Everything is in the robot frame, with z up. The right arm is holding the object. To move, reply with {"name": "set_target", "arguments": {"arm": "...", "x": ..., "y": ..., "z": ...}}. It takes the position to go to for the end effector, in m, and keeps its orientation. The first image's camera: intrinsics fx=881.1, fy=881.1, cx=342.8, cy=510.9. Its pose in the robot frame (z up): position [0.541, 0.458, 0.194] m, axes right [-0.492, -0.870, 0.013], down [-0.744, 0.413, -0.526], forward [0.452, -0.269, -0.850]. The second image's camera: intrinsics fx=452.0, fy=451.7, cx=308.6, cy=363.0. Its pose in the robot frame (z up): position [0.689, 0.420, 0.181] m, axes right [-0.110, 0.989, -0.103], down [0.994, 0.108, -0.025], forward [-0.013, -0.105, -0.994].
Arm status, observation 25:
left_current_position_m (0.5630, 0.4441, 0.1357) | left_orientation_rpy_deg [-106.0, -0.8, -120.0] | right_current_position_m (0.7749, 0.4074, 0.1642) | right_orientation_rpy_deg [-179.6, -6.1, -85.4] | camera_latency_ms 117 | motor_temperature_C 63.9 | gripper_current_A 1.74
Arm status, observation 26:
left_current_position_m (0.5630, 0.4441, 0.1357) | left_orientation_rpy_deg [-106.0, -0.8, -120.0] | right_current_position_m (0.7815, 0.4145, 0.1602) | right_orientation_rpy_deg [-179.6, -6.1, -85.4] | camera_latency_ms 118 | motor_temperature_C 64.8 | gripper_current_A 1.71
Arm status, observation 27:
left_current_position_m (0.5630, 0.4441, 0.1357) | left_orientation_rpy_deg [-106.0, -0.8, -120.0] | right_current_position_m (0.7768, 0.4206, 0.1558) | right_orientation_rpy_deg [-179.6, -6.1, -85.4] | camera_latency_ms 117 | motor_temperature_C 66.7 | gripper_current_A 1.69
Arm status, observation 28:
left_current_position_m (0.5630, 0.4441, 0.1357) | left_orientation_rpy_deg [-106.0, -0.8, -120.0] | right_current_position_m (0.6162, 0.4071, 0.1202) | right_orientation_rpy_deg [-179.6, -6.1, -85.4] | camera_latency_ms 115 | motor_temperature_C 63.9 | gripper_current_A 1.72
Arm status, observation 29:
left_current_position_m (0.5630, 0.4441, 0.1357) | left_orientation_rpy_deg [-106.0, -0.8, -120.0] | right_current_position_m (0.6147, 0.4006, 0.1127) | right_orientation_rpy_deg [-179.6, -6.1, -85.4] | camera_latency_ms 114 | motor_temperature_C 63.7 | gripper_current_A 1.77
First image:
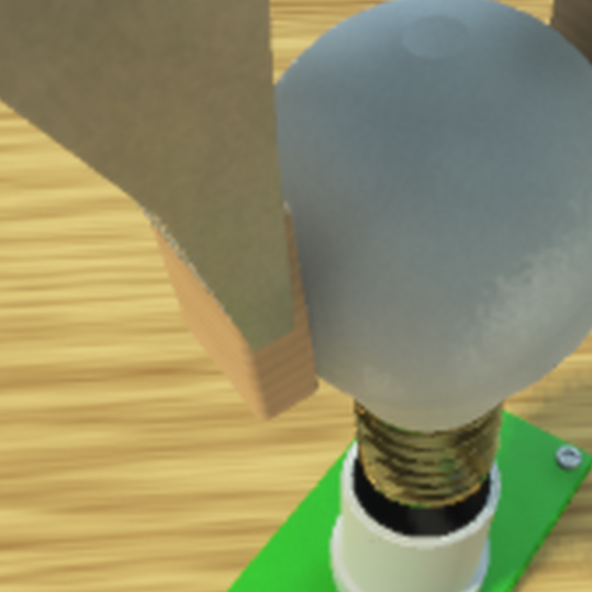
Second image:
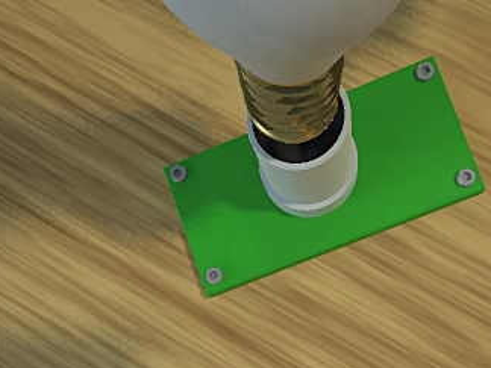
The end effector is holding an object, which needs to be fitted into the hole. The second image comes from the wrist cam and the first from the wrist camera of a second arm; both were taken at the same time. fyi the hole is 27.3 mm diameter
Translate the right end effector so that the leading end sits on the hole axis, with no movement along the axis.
{"name": "set_target", "arguments": {"arm": "right", "x": 0.6146, "y": 0.4010, "z": 0.1127}}

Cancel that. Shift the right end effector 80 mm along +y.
{"name": "set_target", "arguments": {"arm": "right", "x": 0.6147, "y": 0.4806, "z": 0.1127}}

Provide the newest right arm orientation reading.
[-179.6, -6.1, -85.4]
